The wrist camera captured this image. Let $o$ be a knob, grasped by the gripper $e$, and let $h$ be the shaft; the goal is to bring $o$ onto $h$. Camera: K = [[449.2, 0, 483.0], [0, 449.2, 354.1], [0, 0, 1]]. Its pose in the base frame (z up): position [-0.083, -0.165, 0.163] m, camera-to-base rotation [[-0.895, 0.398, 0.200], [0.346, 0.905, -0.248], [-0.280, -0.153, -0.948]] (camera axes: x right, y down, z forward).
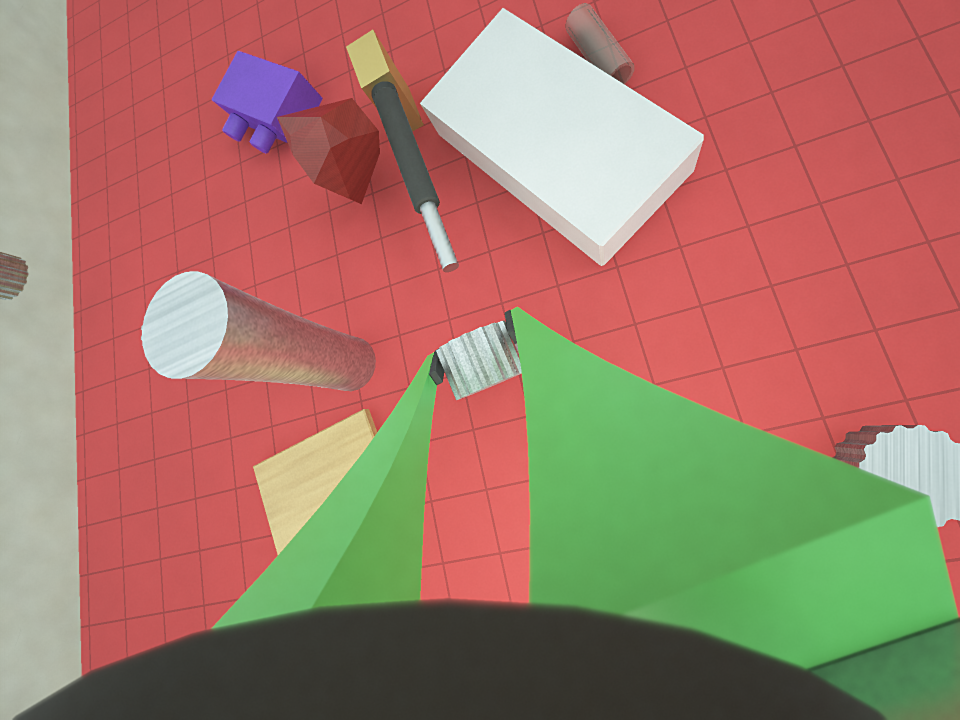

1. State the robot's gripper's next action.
Swing the knob's tail end 9° closer to the camera, pivoting on its leading end. Shift the knob 2 mm right. Then push it straight on.
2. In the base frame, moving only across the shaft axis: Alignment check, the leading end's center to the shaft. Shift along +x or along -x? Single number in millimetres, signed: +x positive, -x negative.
-1
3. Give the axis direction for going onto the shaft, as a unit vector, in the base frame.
[0.00, -1.00, 0.00]
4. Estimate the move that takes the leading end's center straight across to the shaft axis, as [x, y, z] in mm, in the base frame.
[-1.4, 0.0, -0.7]
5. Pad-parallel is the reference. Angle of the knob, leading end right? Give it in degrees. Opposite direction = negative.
4
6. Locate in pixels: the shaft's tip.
[450, 267]
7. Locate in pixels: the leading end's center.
[472, 336]
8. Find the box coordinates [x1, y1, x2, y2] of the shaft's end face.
[442, 262, 459, 272]
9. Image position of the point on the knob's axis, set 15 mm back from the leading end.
[490, 379]
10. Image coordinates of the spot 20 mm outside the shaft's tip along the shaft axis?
[470, 319]
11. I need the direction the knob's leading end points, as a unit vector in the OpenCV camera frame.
[-0.39, -0.92, 0.09]
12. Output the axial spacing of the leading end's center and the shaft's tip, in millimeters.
26 mm
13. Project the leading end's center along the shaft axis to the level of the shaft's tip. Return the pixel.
[446, 268]
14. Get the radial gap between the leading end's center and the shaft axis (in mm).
2 mm
